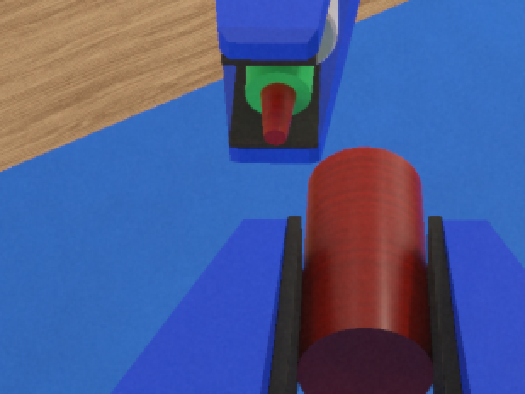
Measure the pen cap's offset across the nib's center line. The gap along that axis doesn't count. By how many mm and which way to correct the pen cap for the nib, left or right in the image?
13.3 mm left
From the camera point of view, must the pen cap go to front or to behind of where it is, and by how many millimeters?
To behind, 6.9 mm
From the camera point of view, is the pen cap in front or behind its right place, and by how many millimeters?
In front, 6.9 mm
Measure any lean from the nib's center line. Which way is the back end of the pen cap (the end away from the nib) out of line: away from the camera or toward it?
Toward it
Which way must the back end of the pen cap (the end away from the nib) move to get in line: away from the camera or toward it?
Away from the camera
